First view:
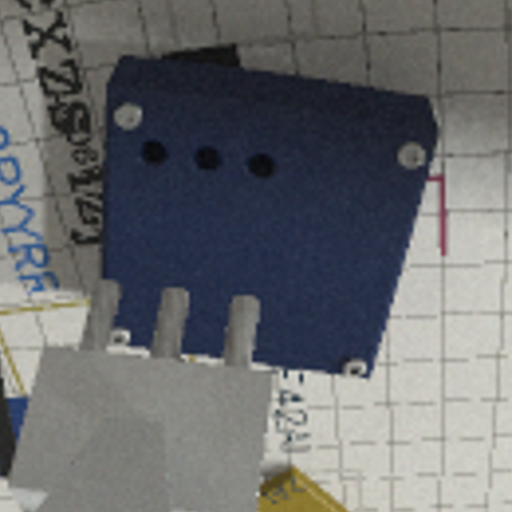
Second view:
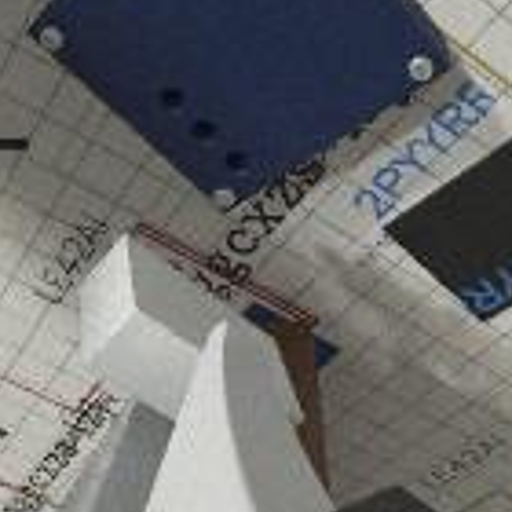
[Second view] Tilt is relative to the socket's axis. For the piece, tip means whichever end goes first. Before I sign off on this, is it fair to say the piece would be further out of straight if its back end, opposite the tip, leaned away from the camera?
No

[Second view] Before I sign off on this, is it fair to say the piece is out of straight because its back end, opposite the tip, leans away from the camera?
No

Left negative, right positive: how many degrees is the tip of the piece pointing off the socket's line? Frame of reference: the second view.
-13°

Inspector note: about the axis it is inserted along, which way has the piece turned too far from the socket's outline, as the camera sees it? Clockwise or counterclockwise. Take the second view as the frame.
counterclockwise

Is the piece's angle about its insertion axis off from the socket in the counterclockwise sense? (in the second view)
Yes.
